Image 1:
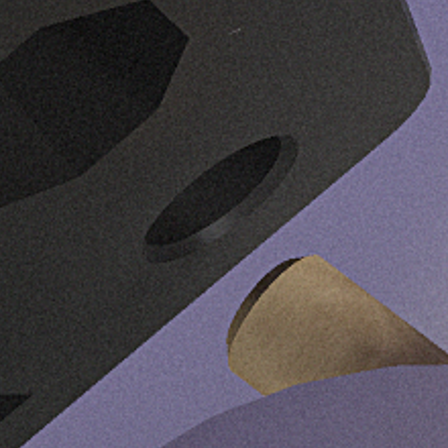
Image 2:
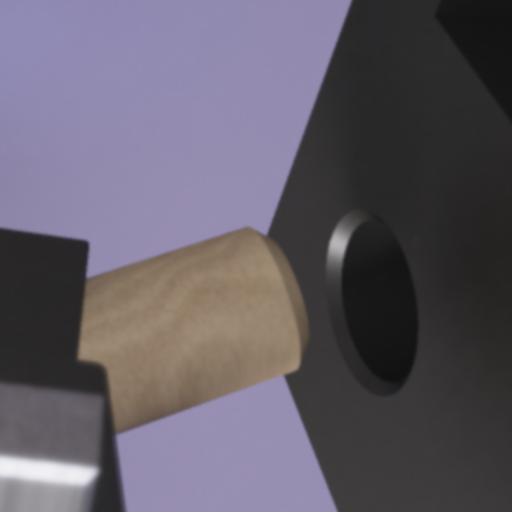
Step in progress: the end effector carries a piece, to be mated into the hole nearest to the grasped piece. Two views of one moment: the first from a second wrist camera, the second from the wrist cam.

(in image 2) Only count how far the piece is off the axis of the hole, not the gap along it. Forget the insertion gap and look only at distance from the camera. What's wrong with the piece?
Too close to the camera.

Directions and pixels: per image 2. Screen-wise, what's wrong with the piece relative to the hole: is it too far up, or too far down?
It's too far up on the screen.

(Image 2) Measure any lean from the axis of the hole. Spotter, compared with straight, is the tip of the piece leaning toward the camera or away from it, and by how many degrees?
Toward the camera, 9.1°

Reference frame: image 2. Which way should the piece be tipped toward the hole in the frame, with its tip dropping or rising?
dropping
